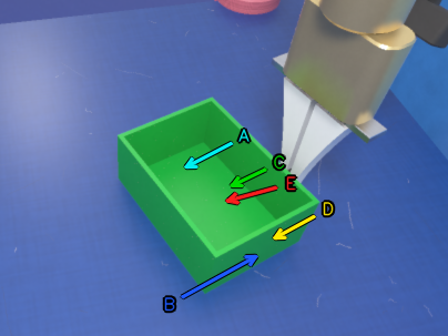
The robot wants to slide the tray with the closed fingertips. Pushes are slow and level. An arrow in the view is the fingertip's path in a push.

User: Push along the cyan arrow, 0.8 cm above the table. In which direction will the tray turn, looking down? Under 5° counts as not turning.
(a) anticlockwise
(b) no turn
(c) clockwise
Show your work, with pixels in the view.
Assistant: The push goes from [231, 143] to [186, 166].
In the view, it goes mostly left.
The center of mass is at [207, 193]. Projected to the push's height, it's at [205, 203].
The push's line passes above the center of mass.
Pushing left, above the center of mass, turns it counterclockwise.
Answer: a
